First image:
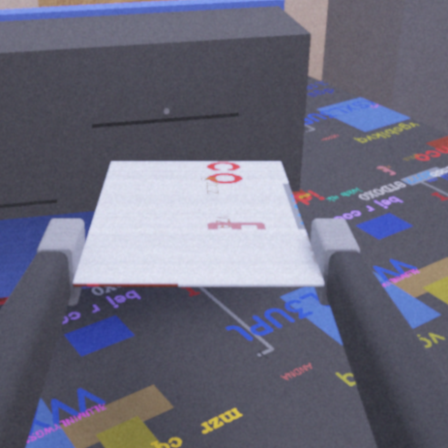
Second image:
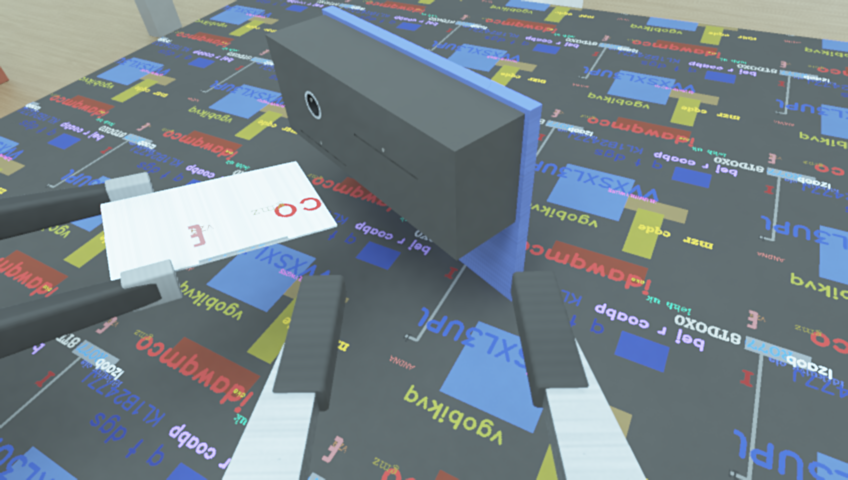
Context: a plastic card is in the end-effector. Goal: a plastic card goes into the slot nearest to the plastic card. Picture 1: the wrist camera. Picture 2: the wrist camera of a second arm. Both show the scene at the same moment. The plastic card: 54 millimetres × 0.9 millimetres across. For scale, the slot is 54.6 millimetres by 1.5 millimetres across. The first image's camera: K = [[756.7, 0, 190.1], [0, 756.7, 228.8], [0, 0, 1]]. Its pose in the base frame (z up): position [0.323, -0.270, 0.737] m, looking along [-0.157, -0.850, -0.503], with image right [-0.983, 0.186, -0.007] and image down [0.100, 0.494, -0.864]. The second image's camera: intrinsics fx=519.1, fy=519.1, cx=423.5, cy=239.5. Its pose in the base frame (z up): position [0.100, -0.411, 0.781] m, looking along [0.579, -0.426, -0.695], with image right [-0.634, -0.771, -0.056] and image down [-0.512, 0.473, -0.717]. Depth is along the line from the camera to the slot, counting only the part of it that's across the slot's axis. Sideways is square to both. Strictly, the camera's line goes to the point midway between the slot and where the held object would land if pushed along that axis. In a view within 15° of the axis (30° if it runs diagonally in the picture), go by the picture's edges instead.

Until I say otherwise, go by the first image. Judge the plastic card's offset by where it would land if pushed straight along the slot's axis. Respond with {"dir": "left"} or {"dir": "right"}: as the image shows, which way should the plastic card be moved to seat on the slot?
{"dir": "left"}

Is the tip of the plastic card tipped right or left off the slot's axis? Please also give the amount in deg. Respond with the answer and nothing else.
Right, 7°

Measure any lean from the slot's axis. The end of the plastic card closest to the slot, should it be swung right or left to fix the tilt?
It should be swung left.

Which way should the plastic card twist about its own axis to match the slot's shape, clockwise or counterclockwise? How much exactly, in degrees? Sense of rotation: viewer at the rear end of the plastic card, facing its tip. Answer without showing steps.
Counterclockwise, 1°

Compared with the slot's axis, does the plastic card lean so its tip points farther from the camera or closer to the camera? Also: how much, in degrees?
Farther, 11°

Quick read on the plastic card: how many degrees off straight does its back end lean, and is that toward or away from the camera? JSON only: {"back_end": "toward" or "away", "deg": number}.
{"back_end": "toward", "deg": 11}
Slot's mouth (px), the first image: (166, 120)
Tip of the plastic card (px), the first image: (196, 162)
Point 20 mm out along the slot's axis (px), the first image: (175, 141)
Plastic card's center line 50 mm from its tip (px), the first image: (197, 221)
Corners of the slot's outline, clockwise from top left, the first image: (94, 124), (237, 112), (236, 116), (94, 127)
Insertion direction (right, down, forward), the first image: [-0.19, -0.49, 0.85]
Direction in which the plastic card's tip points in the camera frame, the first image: [0.00, -0.39, 0.92]
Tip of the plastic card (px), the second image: (315, 191)
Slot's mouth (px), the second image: (384, 155)
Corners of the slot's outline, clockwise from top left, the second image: (354, 133), (417, 177), (417, 180), (355, 136)
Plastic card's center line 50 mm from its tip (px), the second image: (201, 219)
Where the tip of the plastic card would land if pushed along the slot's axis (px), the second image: (387, 155)
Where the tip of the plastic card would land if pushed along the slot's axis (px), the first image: (174, 115)

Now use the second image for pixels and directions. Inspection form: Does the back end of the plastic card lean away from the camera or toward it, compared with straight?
The back end leans 4° away from the camera.

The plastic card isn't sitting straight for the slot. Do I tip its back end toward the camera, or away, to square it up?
Toward

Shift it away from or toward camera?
Away

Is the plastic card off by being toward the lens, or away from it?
Toward the lens, 3 mm.
